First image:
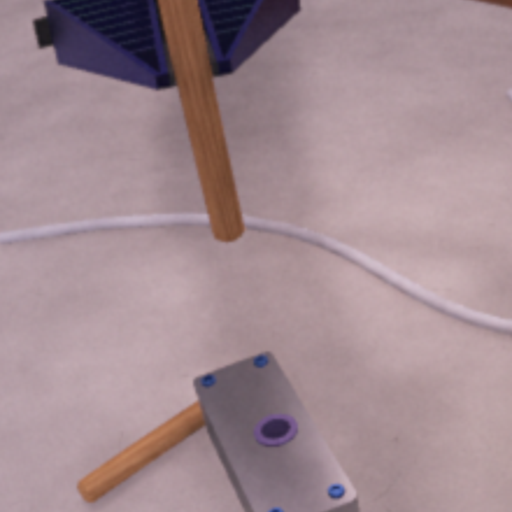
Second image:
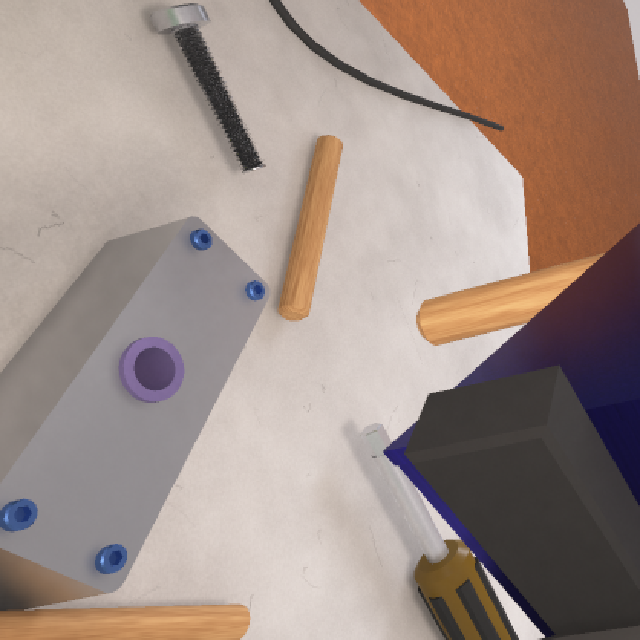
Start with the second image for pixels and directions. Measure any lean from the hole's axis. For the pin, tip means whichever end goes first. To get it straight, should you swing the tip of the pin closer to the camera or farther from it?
farther
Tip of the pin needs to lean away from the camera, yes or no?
Yes
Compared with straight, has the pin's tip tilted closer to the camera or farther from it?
Closer to the camera.
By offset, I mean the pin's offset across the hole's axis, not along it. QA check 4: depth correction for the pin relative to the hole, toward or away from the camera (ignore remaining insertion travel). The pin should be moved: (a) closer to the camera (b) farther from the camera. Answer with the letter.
b
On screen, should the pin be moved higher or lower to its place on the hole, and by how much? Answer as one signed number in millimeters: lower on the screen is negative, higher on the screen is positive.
+5.0 mm
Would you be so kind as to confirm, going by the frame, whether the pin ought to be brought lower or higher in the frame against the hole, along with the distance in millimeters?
Higher, 5.0 mm
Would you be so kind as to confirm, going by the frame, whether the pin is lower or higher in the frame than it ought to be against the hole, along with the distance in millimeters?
Lower, 5.0 mm
